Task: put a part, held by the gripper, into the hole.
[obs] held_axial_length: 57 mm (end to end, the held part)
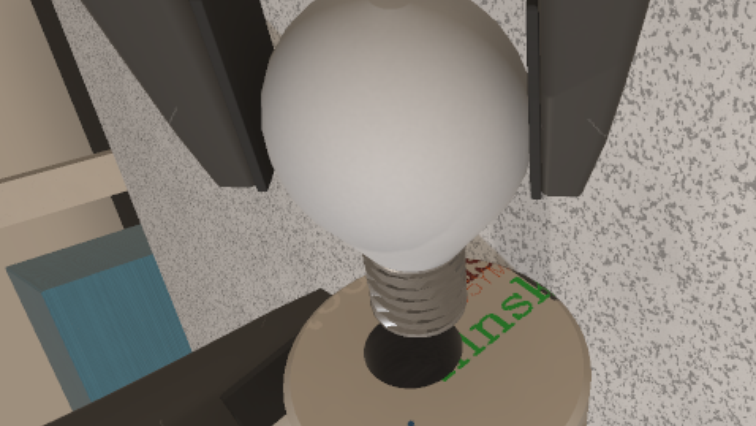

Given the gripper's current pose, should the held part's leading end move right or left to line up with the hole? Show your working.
Leading end at [419, 303], hole at [413, 348]
Gap along the axis ≈ 11.6 mm
Pushed straight in, it lands at [425, 343]
Its miss has a component of 12.4 px right
Scale that way ≈ 5.49 px/mm
Offset = 12.4 / 5.49 = 2.3 mm
So: Left

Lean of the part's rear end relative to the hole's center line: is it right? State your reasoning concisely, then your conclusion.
Leading end at [419, 303]
50 mm back along its center line: [395, 50]
If it were straight, that would be at [384, 53]
The difference has a component of 11.4 px right
At about 7.76 px/mm, that's 11.4 / 7.76 = 1.5 mm
Its rear end leans asin(1.5 / 50) = 2° that way, so its leading end points left
So: Yes
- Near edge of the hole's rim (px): [419, 387]
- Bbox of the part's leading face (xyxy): [374, 271, 463, 337]
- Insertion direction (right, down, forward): [-0.04, 0.61, 0.79]
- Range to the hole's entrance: 16.6 cm
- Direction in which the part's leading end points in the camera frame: [-0.07, 0.62, 0.78]
